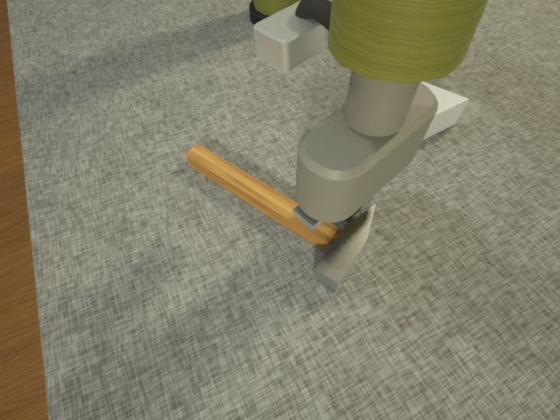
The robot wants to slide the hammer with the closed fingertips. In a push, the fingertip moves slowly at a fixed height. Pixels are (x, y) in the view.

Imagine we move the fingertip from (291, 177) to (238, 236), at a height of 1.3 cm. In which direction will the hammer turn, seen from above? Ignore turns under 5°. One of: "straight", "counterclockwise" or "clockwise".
counterclockwise
